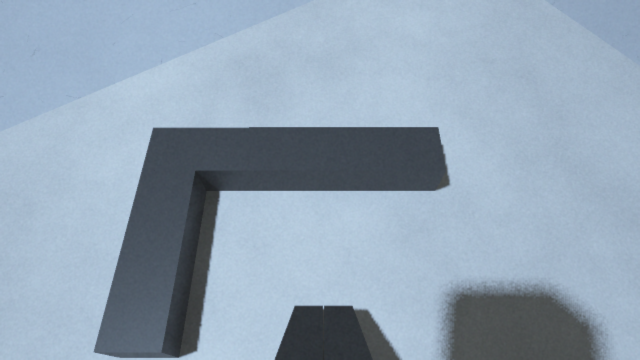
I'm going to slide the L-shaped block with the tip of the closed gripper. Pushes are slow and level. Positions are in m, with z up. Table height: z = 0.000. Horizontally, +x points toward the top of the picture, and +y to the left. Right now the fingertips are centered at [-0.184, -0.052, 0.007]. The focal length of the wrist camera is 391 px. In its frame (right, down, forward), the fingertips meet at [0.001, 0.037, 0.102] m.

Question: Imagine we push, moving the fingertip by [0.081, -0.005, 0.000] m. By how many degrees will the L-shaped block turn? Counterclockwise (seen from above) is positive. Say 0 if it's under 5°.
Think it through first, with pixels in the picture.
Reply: The push goes from [323, 323] to [337, 87].
In the picture, it goes mostly up.
The center of mass is at [251, 191].
The push's line passes right of the center of mass.
Pushing up, right of the center of mass, turns it counterclockwise.
Answer: 39
